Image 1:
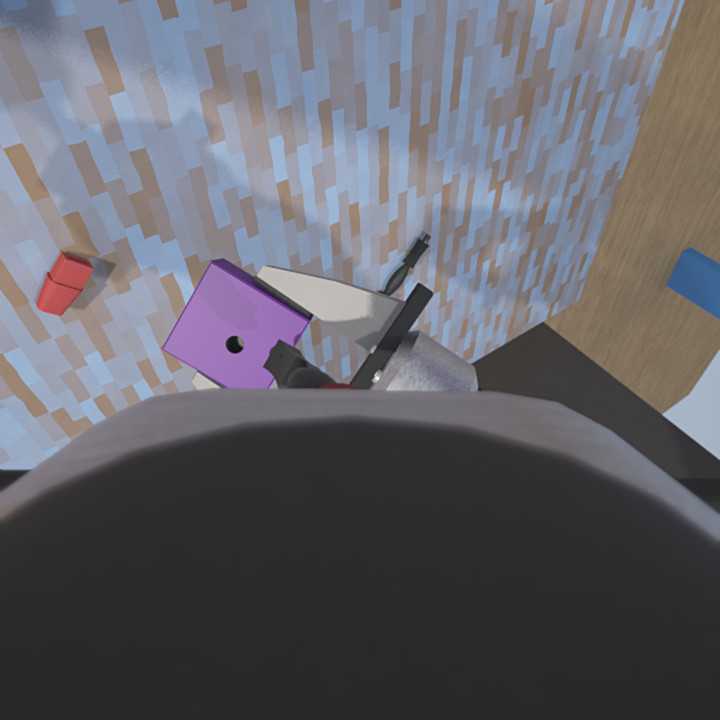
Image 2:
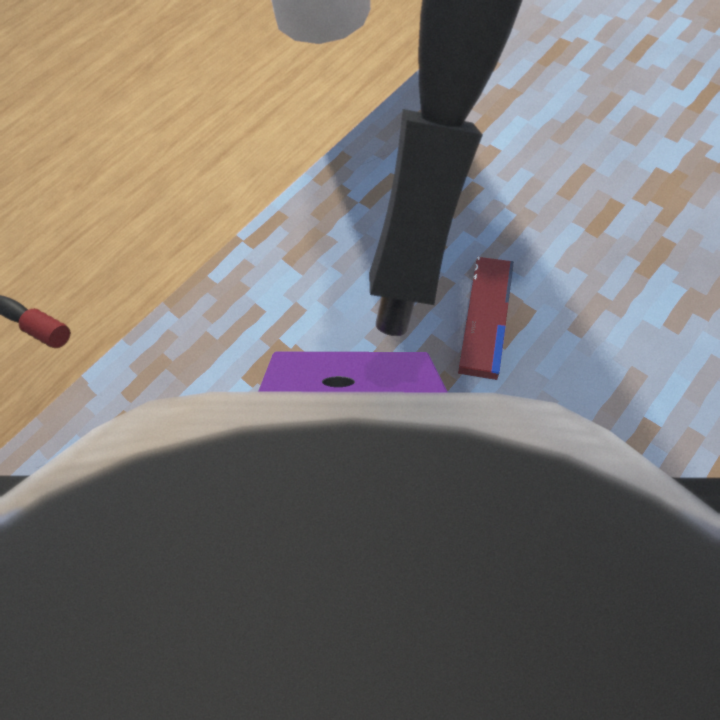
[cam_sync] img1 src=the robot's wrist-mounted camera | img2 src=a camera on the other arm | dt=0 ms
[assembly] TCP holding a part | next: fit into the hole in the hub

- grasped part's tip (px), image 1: [277, 353]
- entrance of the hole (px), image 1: [234, 344]
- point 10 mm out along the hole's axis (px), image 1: [228, 350]
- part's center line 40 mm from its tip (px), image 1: [306, 386]
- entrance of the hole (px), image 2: [338, 381]
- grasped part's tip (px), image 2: [391, 327]
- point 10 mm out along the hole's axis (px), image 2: [338, 332]
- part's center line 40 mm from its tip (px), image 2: [456, 60]
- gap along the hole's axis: 14.6 mm
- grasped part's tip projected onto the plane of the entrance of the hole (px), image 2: [388, 409]
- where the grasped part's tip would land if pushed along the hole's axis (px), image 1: [282, 344]
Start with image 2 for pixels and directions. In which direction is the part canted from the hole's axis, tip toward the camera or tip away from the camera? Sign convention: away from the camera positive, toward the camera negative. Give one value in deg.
15.9
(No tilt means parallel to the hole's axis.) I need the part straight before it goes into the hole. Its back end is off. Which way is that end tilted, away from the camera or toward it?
Toward the camera.
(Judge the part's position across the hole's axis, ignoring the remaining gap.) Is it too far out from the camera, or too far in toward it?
Too far in toward the camera, 13.8 mm.
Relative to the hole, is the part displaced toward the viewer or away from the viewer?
Toward the viewer
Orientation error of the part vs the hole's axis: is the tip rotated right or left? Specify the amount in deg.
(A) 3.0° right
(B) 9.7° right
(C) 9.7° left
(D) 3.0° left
C
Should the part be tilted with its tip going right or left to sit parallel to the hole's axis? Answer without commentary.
right
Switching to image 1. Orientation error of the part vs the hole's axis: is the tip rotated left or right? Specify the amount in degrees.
left, 18.5°
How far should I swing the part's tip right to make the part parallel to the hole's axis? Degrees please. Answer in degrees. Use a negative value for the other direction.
18.5
